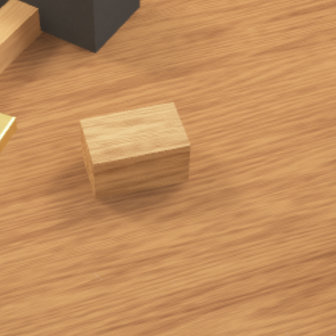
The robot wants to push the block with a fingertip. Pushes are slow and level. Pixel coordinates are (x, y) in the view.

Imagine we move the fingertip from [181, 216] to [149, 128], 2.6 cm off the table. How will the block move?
It slides, and turns counterclockwise by about 50° (seen from above).
